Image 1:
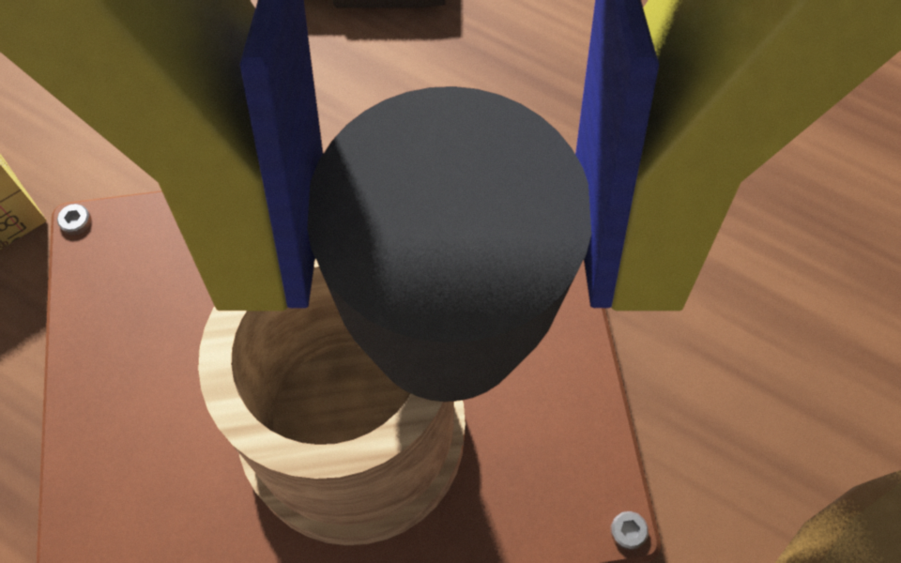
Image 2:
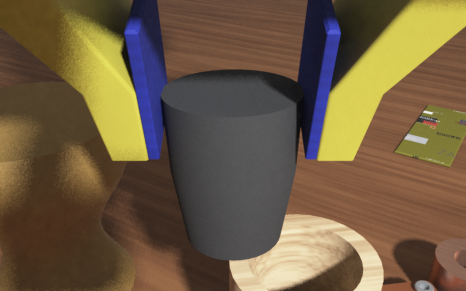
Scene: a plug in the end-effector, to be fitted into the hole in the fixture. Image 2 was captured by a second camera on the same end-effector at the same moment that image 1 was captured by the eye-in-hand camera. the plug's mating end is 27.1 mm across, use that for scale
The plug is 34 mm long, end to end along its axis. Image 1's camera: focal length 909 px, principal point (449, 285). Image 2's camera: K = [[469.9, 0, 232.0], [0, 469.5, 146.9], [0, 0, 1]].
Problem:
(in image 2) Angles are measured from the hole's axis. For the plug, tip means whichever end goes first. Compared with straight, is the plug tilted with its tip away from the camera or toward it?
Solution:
It's tilted with its tip toward the camera.
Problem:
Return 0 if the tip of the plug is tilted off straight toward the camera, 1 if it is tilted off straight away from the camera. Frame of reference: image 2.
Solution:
0
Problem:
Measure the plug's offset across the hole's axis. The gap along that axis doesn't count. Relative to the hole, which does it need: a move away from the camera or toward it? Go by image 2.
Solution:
away
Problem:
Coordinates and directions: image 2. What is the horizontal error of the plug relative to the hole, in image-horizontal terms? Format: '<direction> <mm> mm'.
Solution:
left 17 mm
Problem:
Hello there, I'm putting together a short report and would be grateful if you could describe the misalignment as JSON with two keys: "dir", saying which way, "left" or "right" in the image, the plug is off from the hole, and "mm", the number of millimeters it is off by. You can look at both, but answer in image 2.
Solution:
{"dir": "left", "mm": 17}
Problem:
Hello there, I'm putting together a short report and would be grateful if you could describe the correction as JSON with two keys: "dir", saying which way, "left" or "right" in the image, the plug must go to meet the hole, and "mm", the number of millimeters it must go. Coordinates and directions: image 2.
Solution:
{"dir": "right", "mm": 17}
